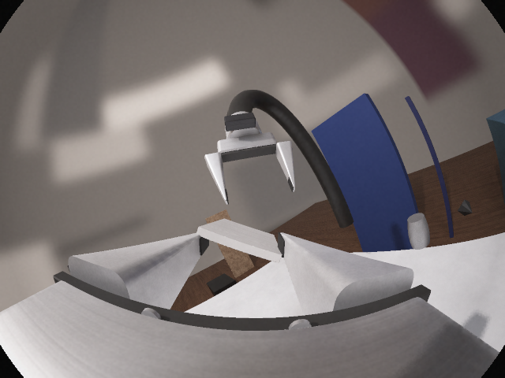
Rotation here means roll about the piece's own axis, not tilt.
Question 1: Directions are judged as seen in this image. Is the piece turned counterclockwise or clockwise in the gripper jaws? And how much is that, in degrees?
17 degrees clockwise
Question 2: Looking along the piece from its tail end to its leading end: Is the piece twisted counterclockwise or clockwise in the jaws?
clockwise
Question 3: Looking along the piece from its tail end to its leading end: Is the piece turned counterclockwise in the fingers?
no
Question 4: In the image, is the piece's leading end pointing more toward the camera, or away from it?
away
